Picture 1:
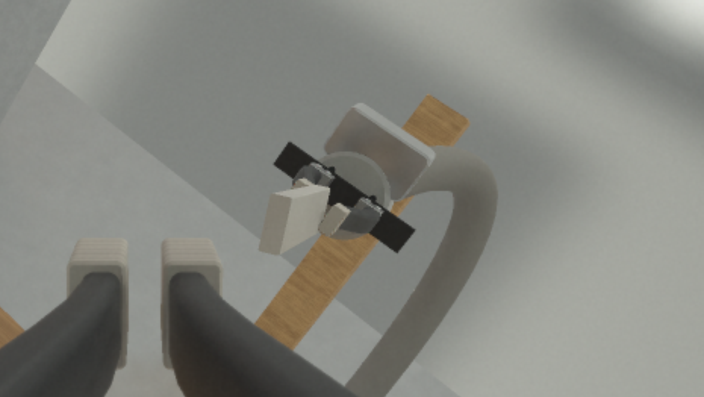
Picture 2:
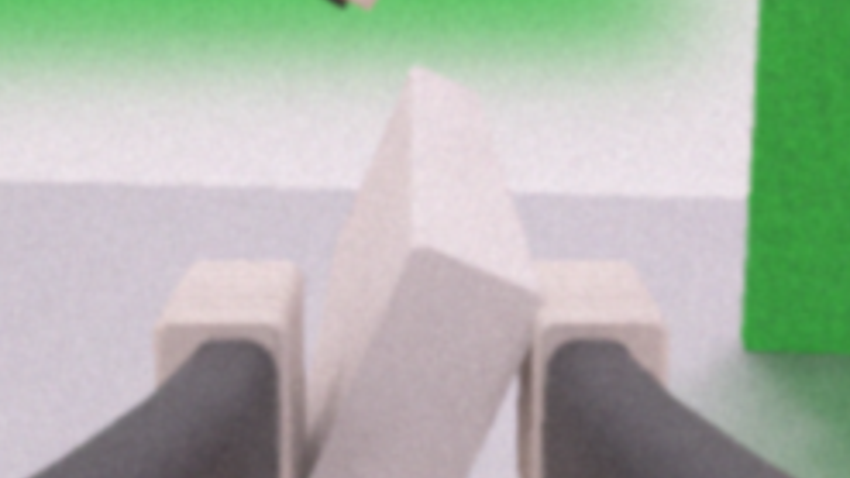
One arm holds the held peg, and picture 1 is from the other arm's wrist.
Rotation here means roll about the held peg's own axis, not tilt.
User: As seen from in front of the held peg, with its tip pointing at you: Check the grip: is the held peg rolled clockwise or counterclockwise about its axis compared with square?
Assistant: counterclockwise
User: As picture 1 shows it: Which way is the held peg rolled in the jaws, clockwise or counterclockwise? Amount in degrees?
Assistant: counterclockwise, 23°
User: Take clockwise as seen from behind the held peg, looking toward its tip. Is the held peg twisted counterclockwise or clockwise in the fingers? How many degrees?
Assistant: clockwise, 23°
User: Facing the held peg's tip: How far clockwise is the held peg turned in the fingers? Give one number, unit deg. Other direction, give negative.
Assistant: -23
